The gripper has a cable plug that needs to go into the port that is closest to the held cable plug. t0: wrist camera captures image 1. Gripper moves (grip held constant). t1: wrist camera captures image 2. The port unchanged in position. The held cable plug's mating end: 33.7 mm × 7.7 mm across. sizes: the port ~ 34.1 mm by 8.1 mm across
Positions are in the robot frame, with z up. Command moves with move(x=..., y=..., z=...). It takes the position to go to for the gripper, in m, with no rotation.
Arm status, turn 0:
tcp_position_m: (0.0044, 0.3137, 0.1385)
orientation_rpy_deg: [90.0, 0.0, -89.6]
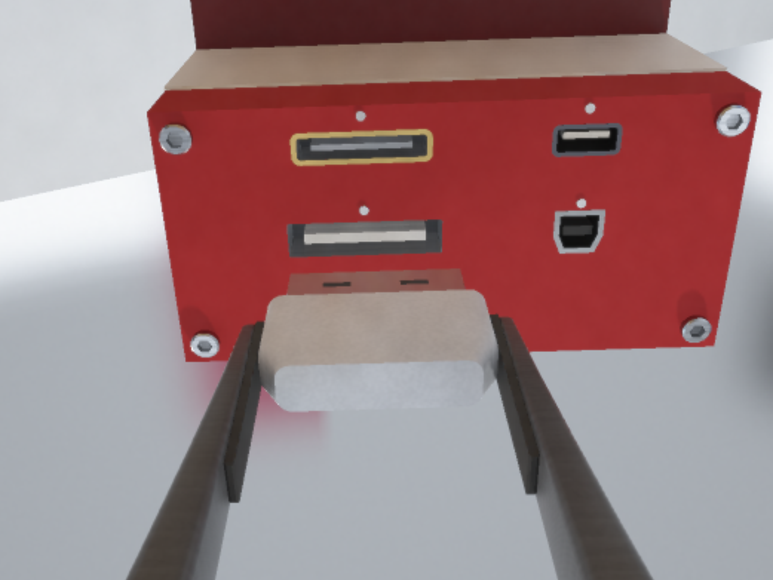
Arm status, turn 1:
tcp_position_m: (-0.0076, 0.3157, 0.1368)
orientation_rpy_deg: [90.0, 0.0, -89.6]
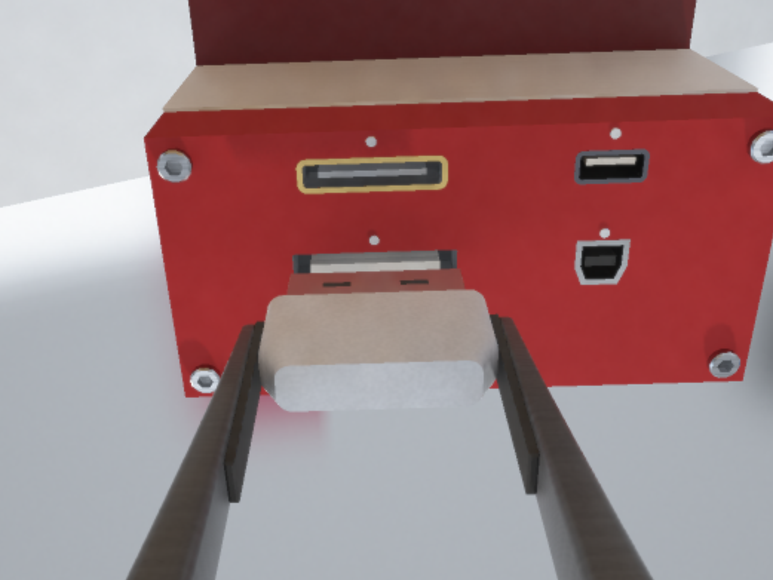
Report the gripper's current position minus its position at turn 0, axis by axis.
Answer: (-0.0120, 0.0020, -0.0017)
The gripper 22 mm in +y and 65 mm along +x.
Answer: move(x=0.0574, y=0.3377, z=0.1368)
